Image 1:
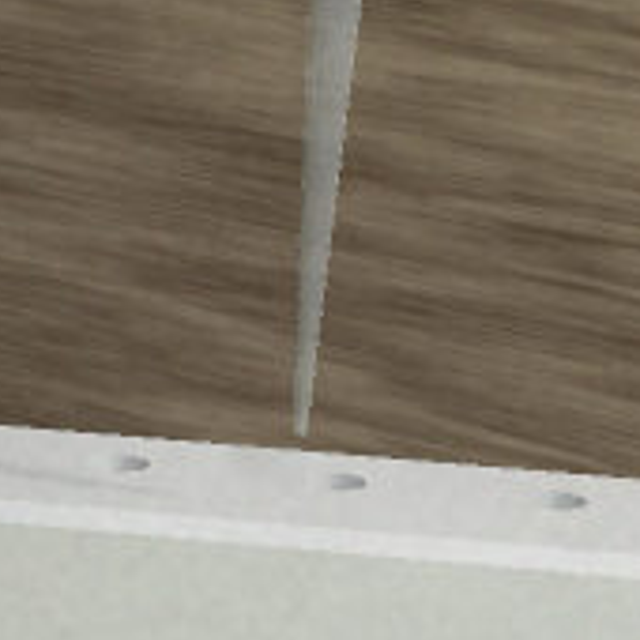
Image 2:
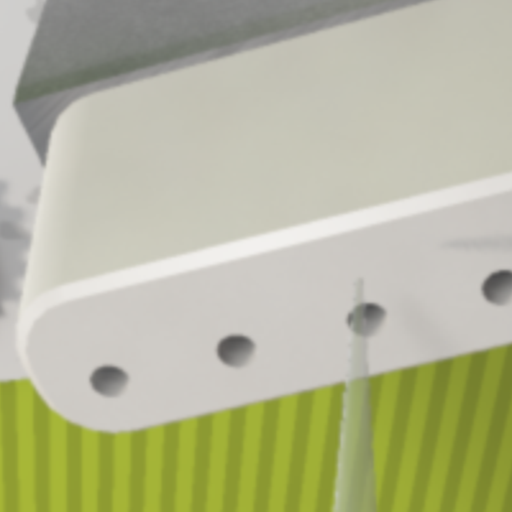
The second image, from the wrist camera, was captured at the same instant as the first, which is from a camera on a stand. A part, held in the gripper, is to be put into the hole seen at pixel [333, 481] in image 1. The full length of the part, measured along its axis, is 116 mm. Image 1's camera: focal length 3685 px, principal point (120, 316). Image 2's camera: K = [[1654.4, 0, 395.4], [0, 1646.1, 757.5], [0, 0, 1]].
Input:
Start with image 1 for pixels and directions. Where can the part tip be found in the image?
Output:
(299, 433)
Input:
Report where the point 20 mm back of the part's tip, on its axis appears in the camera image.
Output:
(317, 208)
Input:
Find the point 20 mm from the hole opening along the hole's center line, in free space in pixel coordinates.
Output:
(345, 265)
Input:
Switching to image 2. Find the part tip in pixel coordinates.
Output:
(359, 280)
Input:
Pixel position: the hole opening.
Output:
(368, 320)
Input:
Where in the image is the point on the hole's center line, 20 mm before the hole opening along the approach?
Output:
(370, 411)
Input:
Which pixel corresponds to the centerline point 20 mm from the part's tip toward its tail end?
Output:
(357, 376)
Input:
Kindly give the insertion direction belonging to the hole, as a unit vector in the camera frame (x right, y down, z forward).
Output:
[-0.03, -0.79, 0.61]
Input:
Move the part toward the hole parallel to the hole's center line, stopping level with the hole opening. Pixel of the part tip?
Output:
(358, 247)
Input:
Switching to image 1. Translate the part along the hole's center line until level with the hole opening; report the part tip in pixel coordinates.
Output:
(295, 515)
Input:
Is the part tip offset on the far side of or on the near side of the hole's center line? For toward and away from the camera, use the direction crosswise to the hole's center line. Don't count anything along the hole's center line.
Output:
Near side
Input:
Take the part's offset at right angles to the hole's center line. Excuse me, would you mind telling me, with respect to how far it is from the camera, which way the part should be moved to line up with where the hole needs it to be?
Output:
Farther from the camera
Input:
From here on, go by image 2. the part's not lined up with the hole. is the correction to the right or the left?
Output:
to the right
